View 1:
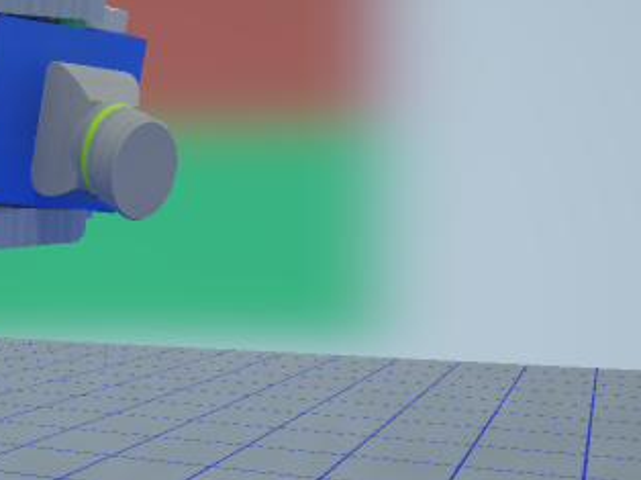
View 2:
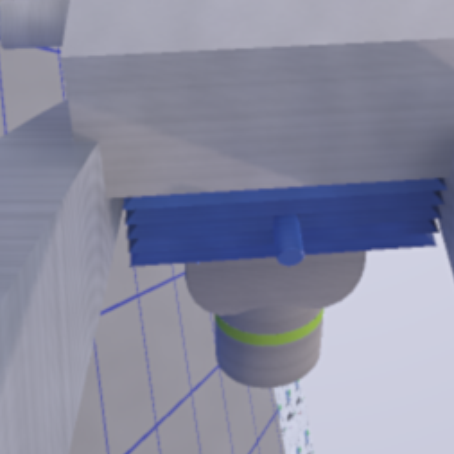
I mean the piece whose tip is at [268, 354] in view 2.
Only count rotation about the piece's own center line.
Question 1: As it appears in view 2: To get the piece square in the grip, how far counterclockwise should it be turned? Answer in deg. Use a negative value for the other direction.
-5
